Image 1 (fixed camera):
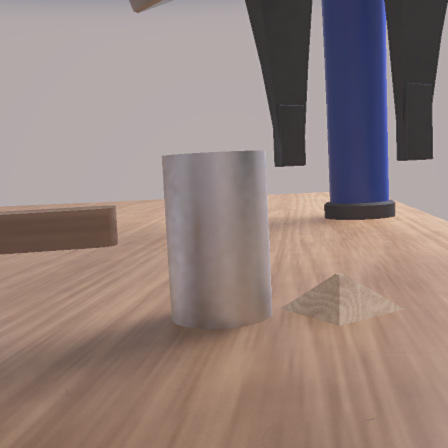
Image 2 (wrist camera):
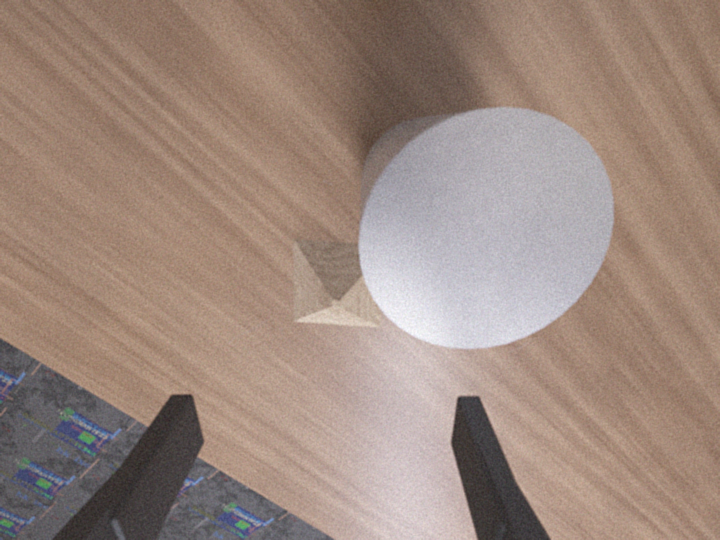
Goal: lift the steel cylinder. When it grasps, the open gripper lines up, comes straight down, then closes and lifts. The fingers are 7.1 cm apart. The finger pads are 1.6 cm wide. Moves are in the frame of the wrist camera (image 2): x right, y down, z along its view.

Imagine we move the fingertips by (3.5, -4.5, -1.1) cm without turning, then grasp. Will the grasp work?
Yes

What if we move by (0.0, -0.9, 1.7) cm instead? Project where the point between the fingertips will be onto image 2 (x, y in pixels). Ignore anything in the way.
(331, 369)

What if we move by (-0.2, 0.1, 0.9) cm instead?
(323, 410)

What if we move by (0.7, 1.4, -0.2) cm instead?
(351, 473)

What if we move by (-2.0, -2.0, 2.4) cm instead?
(276, 331)

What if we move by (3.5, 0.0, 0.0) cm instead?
(450, 419)

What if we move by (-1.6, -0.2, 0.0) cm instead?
(269, 412)

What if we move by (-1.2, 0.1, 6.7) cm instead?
(315, 359)
